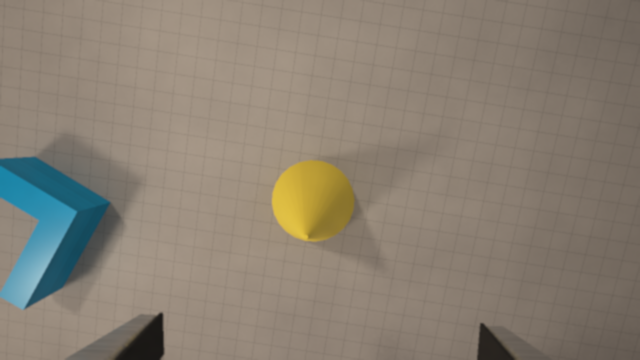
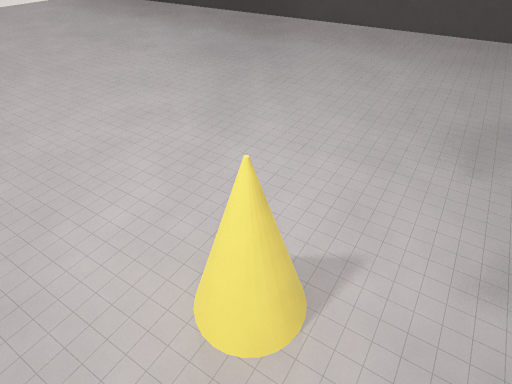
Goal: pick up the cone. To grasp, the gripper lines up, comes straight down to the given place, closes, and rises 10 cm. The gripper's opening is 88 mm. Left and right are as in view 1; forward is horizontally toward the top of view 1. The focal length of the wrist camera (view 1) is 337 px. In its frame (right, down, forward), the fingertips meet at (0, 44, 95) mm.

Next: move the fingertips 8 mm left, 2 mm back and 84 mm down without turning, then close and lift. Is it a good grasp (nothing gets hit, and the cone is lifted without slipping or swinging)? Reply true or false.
false
